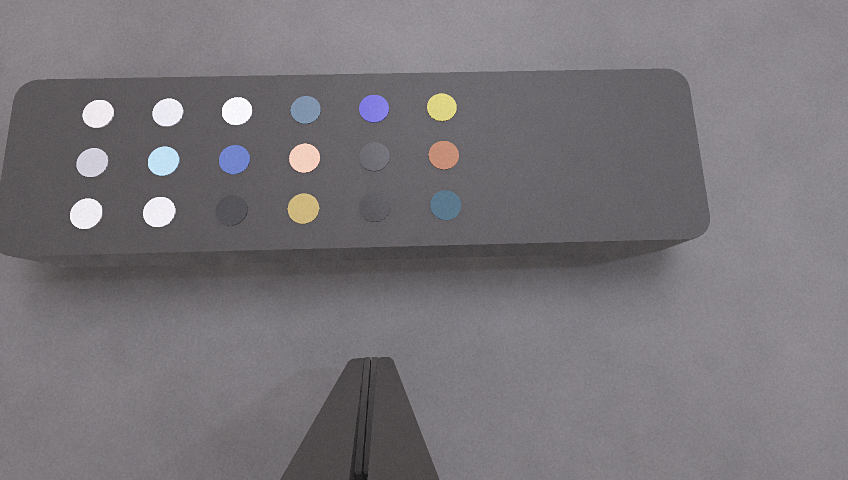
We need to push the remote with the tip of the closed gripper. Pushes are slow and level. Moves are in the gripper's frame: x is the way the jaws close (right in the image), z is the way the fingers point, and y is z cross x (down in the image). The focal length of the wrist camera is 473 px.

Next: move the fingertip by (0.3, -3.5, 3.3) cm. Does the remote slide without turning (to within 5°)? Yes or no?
No

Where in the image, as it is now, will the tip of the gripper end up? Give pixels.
(380, 161)

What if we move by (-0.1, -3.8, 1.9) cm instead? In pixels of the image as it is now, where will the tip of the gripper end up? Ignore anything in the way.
(359, 171)

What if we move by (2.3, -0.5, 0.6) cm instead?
(470, 326)

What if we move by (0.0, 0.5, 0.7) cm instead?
(375, 357)

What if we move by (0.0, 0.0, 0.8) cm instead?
(373, 337)
